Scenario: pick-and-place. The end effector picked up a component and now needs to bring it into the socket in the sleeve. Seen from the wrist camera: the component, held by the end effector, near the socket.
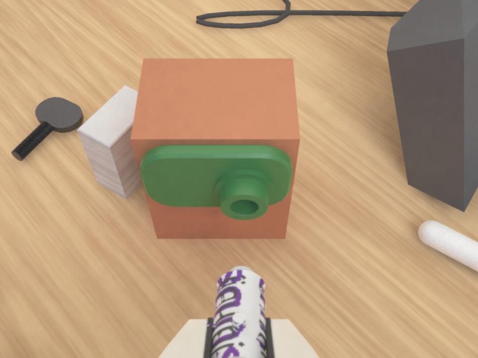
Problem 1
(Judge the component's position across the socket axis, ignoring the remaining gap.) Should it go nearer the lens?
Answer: Yes

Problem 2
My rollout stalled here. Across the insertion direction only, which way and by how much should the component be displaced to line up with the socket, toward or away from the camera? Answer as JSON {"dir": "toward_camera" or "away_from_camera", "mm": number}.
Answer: {"dir": "toward_camera", "mm": 4}

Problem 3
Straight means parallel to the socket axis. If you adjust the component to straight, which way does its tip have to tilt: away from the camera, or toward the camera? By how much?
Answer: Toward the camera, 21 degrees

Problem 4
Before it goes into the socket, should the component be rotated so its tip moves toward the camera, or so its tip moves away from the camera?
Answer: It should be rotated so its tip moves toward the camera.

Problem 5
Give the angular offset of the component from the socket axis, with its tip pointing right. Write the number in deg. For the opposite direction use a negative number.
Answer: 1

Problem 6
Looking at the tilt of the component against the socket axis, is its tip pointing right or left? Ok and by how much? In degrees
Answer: 1° right
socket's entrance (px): (244, 207)
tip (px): (241, 275)
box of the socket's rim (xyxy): [230, 200, 258, 215]
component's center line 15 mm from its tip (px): (240, 314)
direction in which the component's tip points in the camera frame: [0.03, -0.55, 0.84]
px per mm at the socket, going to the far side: 1.7
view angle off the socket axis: 58°
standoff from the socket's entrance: 21 mm
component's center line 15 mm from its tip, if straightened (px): (241, 325)
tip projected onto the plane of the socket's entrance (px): (241, 214)
